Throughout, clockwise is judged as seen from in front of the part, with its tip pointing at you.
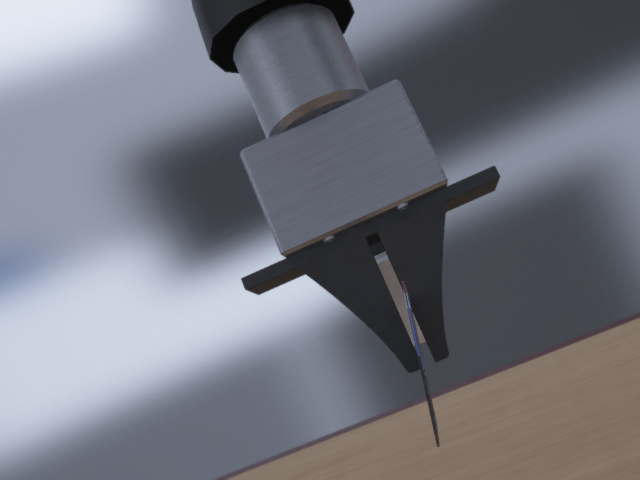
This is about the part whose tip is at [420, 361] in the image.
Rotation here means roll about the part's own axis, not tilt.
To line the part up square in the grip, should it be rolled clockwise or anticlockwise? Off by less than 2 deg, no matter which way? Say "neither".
Anticlockwise

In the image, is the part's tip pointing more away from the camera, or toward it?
Toward
